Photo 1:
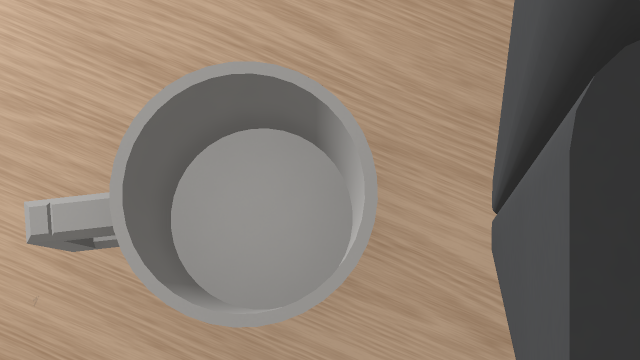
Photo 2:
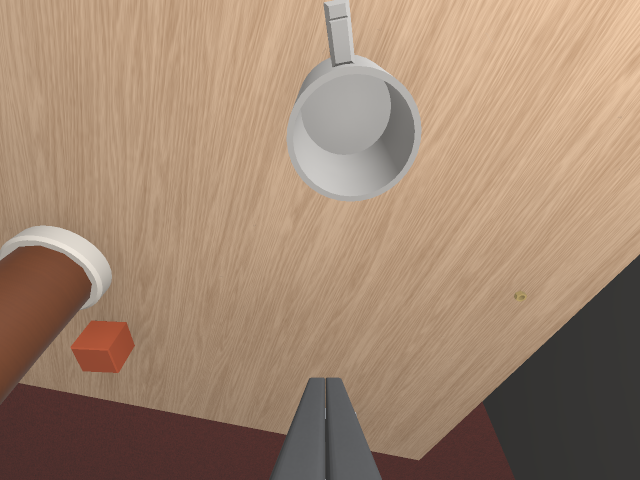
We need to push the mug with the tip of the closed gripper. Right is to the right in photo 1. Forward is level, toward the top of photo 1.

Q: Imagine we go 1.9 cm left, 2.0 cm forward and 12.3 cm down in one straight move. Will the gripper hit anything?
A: Yes
